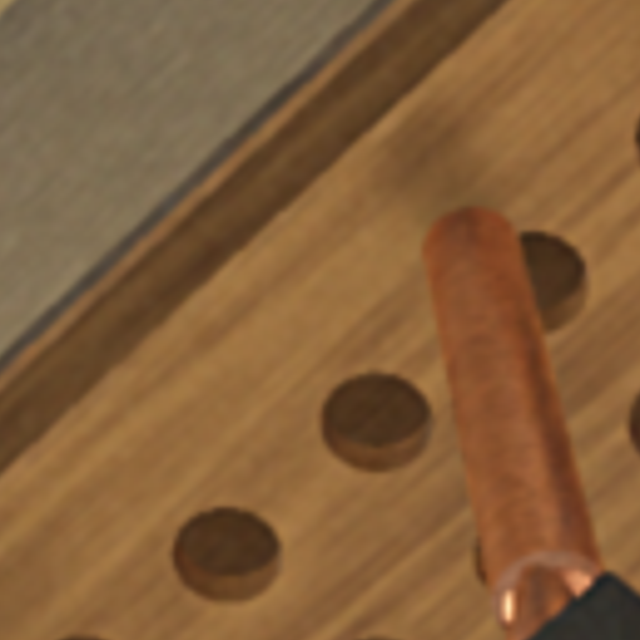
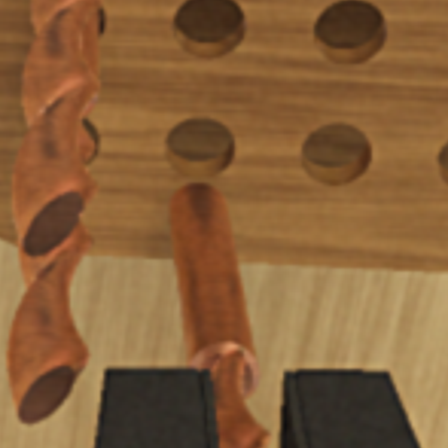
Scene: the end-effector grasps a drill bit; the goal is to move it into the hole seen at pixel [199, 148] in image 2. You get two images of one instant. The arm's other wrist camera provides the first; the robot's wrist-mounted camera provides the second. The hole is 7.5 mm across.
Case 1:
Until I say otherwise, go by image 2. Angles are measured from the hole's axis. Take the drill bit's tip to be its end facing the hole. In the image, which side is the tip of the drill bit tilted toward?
Left
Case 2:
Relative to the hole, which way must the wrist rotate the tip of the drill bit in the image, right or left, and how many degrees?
Right, 2 degrees
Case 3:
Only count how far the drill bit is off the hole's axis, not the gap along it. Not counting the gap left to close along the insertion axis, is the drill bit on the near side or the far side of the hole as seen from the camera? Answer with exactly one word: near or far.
far
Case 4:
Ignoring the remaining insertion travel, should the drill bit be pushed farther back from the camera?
No.
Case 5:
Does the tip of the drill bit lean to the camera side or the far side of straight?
It leans to the far side, by 8°.
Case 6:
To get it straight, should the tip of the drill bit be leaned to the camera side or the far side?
Lean it 8° to the camera side.
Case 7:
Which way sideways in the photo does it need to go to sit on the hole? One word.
right
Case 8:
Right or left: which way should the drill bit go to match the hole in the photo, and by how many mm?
Right, 0.7 mm
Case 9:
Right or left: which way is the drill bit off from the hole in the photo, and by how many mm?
Left, 0.7 mm
